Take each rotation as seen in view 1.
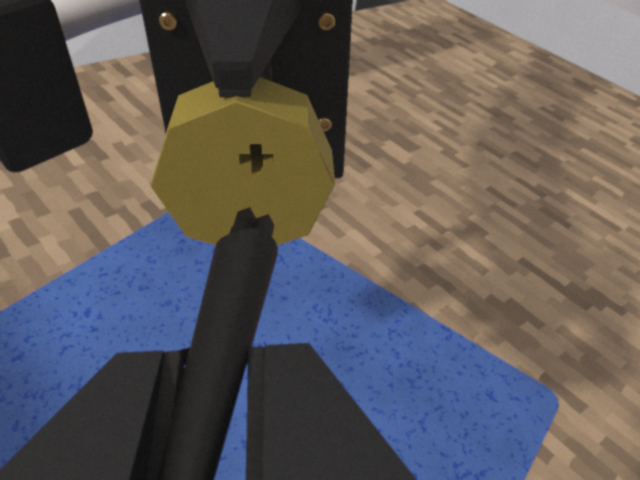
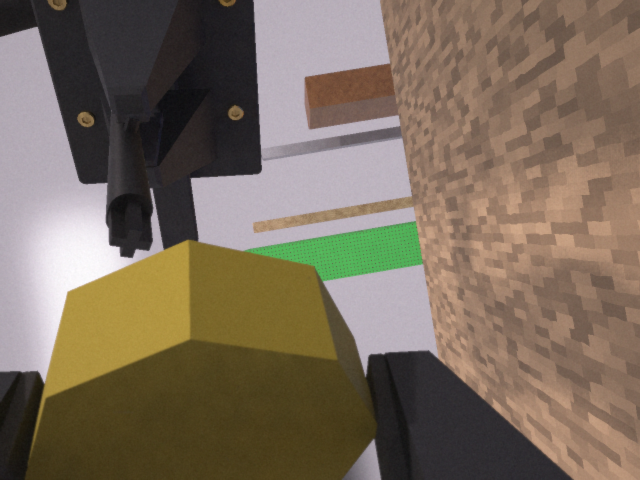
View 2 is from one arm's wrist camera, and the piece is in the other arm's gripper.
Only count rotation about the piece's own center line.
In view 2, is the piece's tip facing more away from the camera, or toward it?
toward
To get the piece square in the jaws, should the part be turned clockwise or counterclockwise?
clockwise
